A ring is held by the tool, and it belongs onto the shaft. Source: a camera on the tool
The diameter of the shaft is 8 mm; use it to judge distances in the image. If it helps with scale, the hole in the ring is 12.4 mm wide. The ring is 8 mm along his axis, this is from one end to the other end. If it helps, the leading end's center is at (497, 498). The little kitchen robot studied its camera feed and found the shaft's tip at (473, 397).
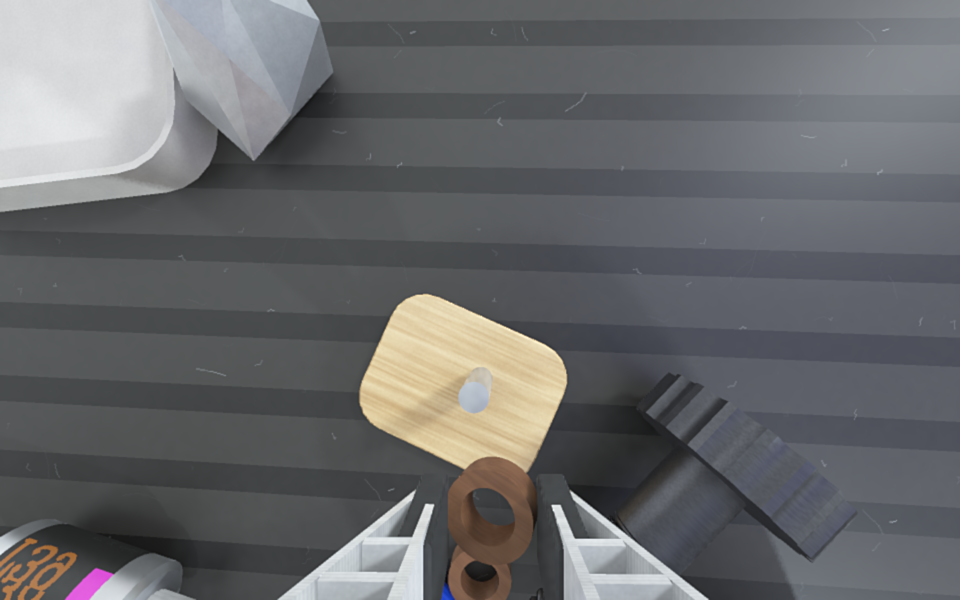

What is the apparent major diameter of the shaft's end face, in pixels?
31 px
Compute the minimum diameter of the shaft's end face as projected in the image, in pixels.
31 px
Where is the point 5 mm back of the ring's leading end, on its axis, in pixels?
(491, 509)
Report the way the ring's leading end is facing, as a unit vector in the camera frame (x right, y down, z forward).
[0.30, 0.03, 0.95]
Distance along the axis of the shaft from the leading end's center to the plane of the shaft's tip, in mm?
Can't tell exactly from nearly end-on: about 0 to 9 mm. A side view would help.
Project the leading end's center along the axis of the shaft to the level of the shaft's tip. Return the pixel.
(497, 488)
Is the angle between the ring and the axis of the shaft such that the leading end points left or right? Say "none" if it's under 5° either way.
Right
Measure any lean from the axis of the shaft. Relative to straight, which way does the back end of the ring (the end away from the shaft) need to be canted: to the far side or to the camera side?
Camera side
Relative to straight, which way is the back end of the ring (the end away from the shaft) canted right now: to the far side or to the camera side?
Far side
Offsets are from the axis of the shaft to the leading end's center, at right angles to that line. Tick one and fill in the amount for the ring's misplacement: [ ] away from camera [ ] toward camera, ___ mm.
Away from camera, 21.6 mm
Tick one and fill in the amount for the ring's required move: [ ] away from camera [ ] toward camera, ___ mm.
Toward camera, 21.6 mm
